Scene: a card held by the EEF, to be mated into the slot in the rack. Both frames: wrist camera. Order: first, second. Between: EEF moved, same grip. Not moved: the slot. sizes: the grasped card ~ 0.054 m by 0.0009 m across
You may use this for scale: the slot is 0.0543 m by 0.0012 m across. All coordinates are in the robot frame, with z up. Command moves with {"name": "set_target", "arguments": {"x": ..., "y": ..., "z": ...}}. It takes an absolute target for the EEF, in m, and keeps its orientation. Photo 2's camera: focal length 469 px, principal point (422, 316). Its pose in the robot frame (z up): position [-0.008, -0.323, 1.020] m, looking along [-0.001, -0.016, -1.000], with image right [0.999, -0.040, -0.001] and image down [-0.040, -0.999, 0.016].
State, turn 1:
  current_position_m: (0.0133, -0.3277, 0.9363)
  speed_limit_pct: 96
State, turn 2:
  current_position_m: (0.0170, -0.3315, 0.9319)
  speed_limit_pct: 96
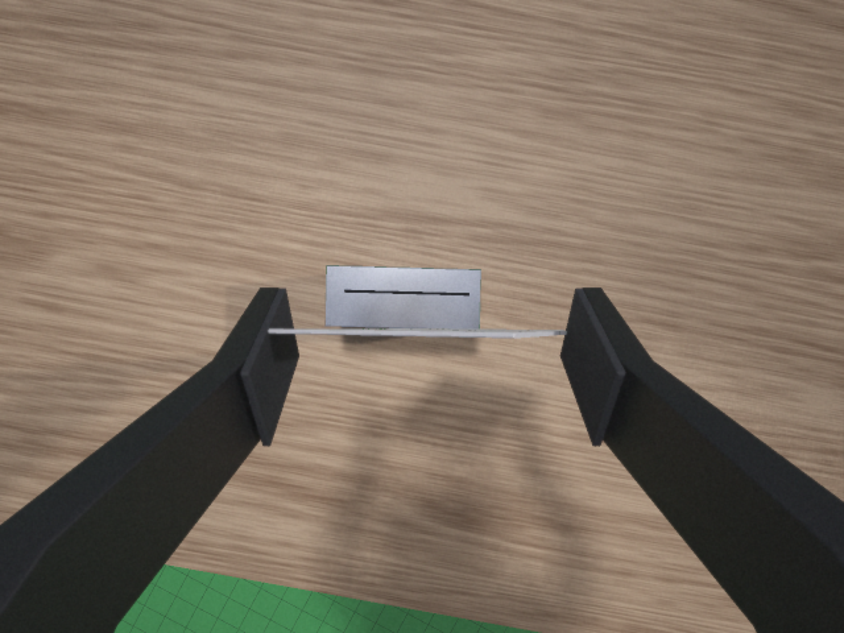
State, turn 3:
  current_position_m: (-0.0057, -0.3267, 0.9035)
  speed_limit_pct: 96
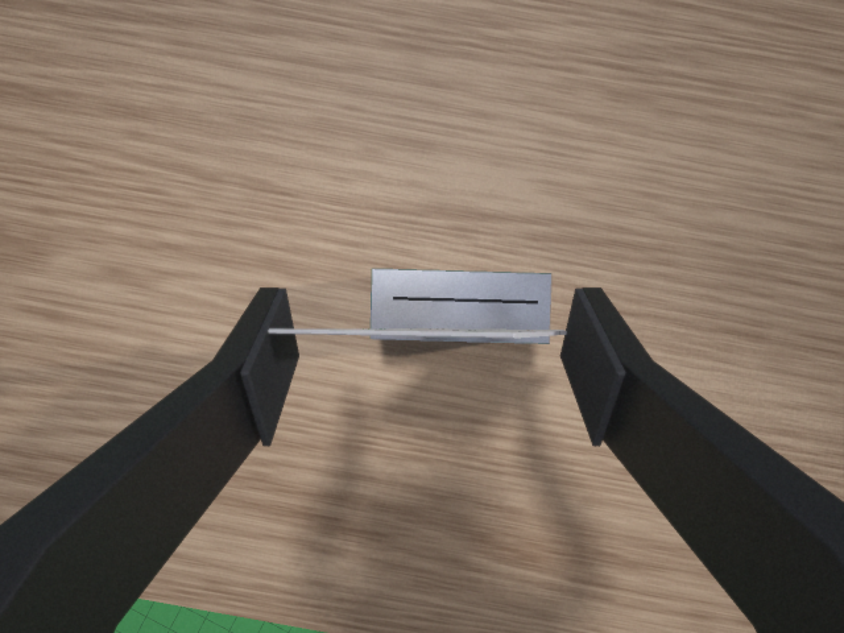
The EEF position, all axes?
(-0.0057, -0.3267, 0.9035)

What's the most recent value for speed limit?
96%

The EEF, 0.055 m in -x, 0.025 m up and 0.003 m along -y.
{"name": "set_target", "arguments": {"x": -0.0607, "y": -0.3297, "z": 0.9285}}

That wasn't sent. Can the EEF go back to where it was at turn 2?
{"name": "set_target", "arguments": {"x": 0.0170, "y": -0.3315, "z": 0.9319}}
